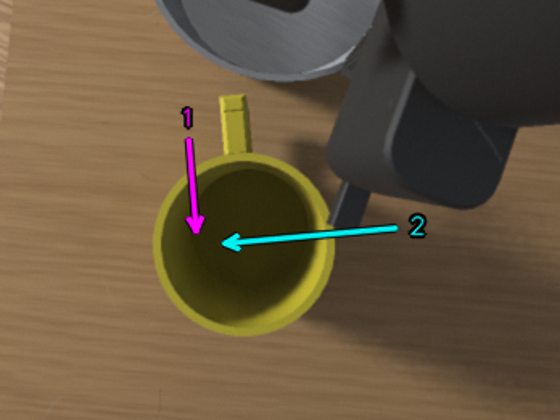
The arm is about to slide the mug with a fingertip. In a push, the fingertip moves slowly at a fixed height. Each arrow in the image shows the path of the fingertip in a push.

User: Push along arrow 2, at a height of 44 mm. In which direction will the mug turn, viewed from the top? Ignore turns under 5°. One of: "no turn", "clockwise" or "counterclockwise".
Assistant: clockwise
